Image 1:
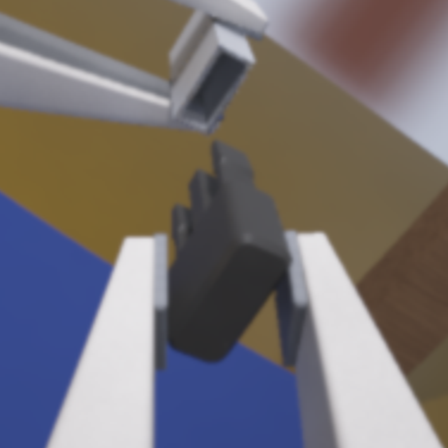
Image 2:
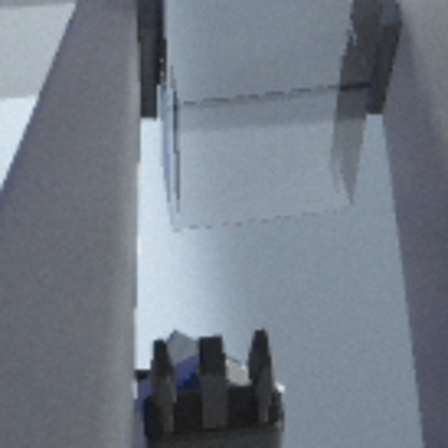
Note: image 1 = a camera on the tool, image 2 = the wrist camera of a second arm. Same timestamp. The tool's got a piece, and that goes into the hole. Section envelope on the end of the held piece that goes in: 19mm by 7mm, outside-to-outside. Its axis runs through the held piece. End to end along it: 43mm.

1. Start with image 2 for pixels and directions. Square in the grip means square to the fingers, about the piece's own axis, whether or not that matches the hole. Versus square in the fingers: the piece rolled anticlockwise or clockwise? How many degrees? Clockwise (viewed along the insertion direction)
29° clockwise
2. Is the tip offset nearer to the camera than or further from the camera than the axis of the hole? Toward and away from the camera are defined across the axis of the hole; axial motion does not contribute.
nearer
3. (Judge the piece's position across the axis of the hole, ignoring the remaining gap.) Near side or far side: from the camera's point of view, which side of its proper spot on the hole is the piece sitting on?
Near side
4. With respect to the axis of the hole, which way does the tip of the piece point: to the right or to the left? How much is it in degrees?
1° left
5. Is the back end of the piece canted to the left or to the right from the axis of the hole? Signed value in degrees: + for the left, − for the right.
-1
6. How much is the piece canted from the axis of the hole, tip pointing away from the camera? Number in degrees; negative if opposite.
0
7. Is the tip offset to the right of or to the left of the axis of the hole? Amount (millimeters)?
4.9 mm left
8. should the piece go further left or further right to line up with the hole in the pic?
further right
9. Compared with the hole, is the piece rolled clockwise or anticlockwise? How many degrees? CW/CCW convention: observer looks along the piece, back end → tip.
2° anticlockwise
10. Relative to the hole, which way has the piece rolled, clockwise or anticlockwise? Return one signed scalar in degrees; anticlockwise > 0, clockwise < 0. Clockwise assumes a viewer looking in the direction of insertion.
2
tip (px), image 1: (208, 182)
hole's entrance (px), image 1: (213, 91)
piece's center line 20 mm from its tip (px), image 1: (217, 232)
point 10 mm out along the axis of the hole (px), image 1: (216, 106)
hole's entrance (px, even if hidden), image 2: (255, 191)
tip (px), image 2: (212, 353)
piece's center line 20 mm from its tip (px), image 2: (212, 404)
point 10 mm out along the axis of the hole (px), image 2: (252, 234)
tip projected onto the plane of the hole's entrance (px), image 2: (215, 204)
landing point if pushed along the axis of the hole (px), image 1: (198, 106)
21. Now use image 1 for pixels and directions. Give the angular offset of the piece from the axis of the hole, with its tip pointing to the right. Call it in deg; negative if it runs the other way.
-1
